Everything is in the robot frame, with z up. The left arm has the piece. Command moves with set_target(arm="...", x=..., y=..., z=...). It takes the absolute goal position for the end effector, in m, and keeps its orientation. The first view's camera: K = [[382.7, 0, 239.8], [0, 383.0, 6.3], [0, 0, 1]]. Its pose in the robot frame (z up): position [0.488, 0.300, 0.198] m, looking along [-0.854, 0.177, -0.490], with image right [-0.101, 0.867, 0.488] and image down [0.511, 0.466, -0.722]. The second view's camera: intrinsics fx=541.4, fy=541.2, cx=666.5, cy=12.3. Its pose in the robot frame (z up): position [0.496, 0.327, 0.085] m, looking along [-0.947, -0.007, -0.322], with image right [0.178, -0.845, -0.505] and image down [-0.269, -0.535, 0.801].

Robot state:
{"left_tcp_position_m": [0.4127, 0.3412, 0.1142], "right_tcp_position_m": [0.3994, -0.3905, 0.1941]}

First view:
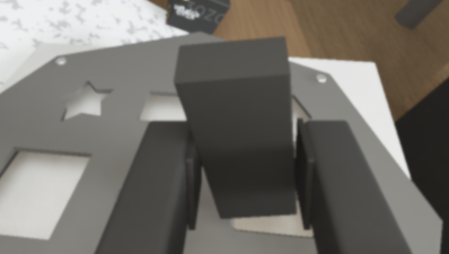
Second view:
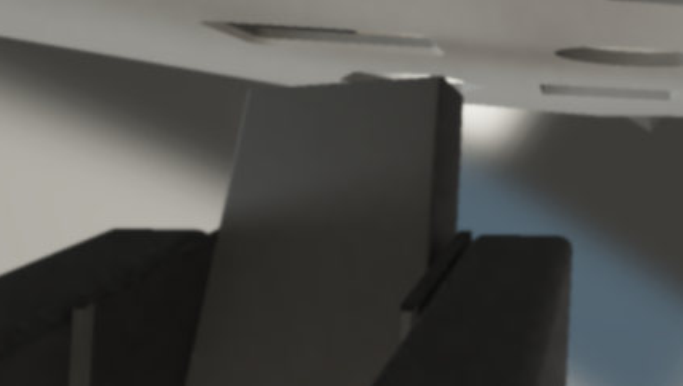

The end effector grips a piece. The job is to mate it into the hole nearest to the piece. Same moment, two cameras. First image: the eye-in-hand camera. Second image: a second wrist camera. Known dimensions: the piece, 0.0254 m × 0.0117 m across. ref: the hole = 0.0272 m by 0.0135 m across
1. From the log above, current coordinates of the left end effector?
[0.4127, 0.3412, 0.1142]
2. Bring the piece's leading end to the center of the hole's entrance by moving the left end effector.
set_target(arm="left", x=0.4119, y=0.3502, z=0.1102)
